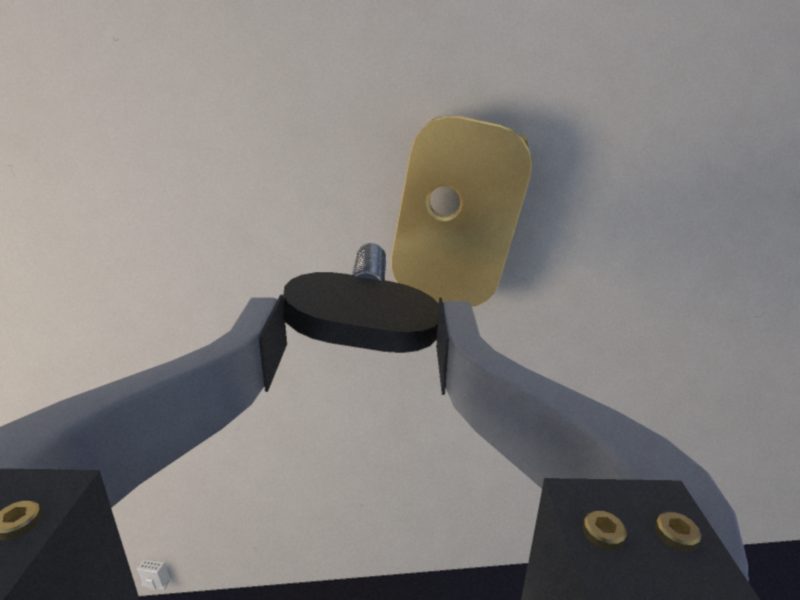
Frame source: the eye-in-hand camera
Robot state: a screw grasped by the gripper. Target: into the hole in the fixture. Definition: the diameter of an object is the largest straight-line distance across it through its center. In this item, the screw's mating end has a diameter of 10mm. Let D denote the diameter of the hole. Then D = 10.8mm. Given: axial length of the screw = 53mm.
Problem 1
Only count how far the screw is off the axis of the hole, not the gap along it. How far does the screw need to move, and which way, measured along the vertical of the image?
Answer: 14 mm toward the top
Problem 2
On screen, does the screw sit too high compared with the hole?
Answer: No
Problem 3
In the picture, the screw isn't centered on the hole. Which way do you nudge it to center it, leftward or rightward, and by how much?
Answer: Rightward, 20 mm
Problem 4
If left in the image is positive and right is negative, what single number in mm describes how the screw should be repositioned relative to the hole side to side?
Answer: -20 mm
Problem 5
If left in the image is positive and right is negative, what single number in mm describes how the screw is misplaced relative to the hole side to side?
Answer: +20 mm
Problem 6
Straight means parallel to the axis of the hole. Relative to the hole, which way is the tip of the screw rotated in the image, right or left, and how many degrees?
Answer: Left, 12 degrees
